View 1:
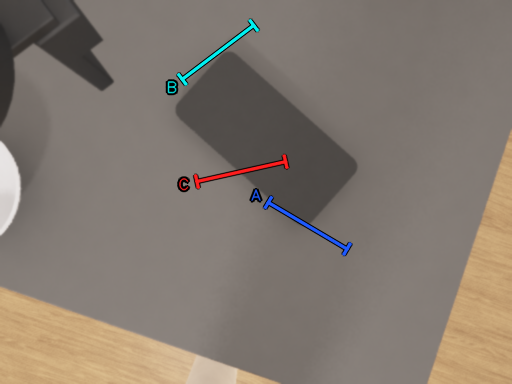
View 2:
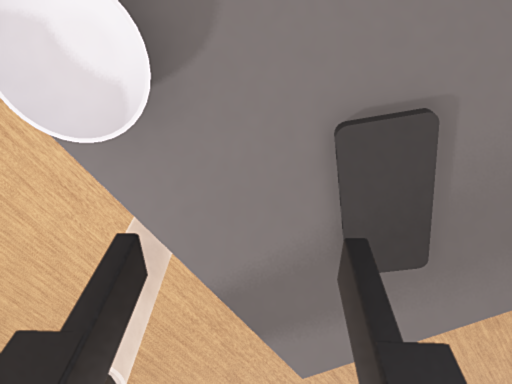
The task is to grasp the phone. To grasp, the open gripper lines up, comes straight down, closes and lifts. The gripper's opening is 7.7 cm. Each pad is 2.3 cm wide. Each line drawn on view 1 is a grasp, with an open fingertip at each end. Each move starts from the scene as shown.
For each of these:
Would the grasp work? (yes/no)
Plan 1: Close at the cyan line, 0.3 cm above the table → no
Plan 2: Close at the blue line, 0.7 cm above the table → no
